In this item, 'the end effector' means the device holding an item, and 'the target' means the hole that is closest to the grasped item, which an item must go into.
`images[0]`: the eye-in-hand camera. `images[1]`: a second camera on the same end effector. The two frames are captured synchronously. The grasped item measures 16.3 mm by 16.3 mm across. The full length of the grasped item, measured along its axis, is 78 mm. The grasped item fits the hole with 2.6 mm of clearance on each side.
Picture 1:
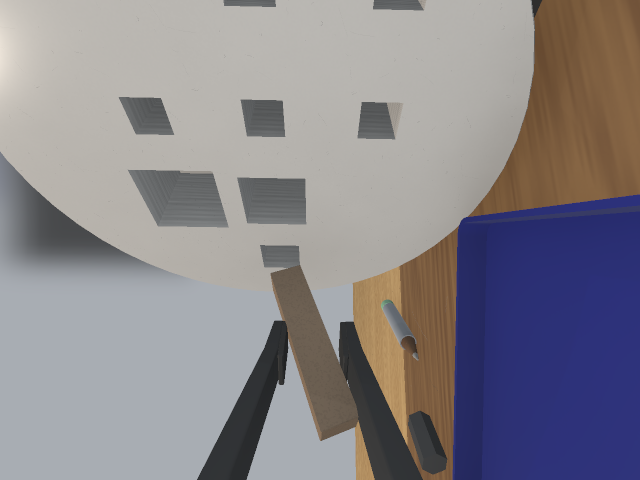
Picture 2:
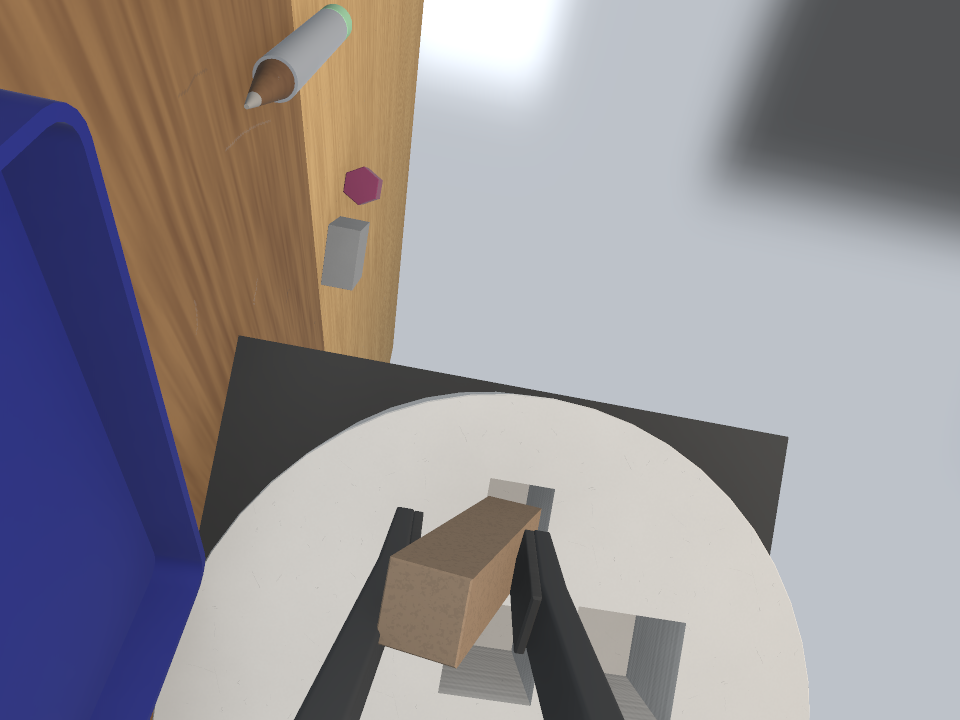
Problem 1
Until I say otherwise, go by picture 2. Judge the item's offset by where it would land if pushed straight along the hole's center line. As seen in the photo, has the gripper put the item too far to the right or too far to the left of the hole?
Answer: It has put it too far to the left.
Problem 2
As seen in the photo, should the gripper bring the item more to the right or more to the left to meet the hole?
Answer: It should bring it more to the right.
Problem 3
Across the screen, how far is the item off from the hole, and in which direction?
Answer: 4.3 mm to the left
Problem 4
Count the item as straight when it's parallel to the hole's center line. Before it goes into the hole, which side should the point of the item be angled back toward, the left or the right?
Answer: It should be angled back toward the left.
